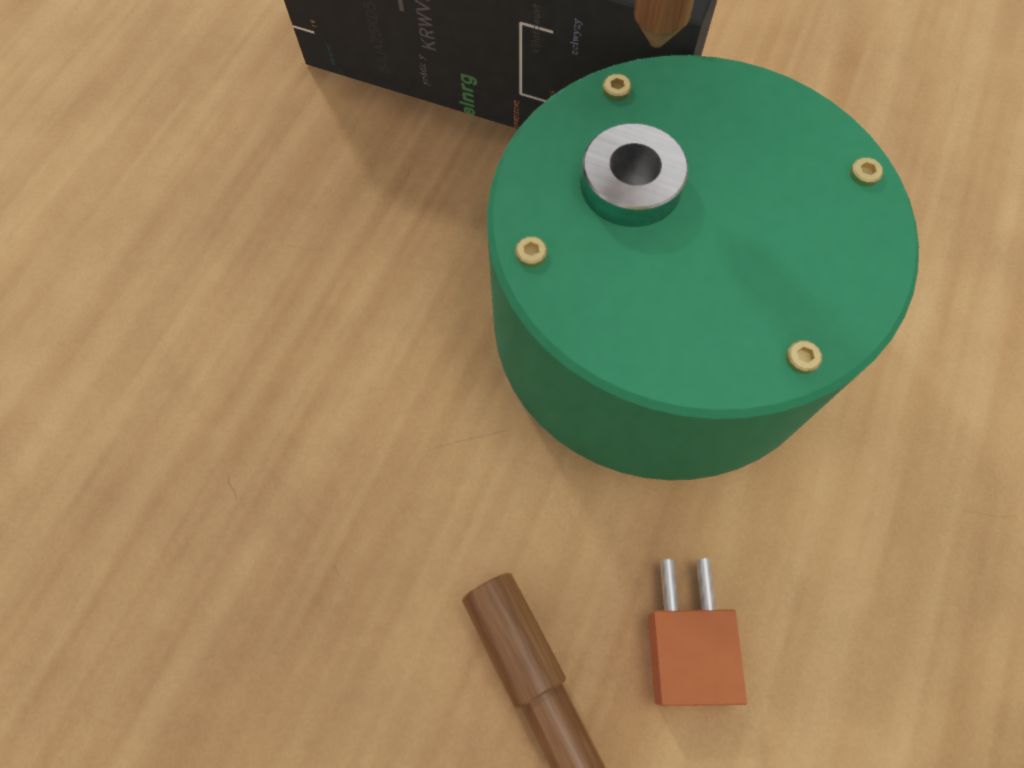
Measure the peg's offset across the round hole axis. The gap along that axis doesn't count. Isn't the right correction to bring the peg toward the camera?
Yes

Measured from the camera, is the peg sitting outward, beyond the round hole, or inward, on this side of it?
Outward

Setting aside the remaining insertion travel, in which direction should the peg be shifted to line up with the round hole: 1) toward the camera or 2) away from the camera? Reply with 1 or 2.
1

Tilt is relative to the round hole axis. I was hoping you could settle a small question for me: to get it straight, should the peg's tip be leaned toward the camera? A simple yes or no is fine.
No

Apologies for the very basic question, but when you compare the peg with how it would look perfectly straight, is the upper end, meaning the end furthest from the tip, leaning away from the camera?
Yes
